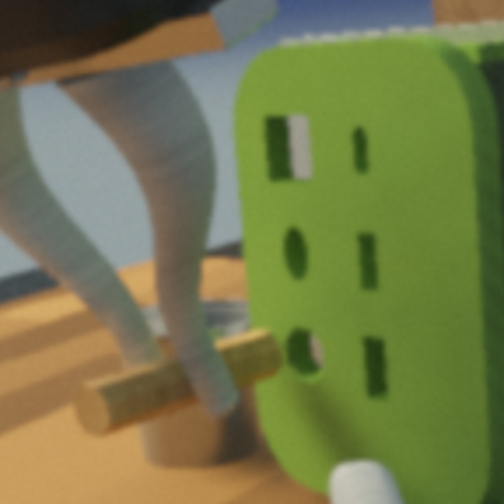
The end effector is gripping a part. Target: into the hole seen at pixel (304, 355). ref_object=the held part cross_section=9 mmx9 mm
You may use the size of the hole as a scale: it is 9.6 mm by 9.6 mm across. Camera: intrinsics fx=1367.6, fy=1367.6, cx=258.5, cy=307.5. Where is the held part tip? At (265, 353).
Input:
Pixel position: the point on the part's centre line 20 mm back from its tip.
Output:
(192, 377)

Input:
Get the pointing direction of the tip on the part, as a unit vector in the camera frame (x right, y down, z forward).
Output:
[0.68, -0.20, 0.70]

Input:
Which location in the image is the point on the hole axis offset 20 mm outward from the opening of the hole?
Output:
(222, 378)

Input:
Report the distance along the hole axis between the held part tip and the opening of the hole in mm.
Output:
3 mm

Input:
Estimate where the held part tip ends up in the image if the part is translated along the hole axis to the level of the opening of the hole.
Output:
(278, 349)

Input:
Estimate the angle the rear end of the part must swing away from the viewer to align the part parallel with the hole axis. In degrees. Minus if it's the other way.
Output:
7.3

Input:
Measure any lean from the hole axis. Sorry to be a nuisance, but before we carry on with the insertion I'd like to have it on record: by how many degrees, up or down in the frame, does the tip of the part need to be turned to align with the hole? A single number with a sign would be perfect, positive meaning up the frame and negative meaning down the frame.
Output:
-2.1°

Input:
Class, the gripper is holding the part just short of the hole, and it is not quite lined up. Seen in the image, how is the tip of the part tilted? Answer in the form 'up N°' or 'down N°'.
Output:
up 2.1°

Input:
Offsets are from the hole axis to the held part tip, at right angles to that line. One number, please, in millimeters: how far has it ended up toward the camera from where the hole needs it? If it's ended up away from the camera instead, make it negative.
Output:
-7 mm

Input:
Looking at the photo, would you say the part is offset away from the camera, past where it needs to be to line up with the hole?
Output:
Yes
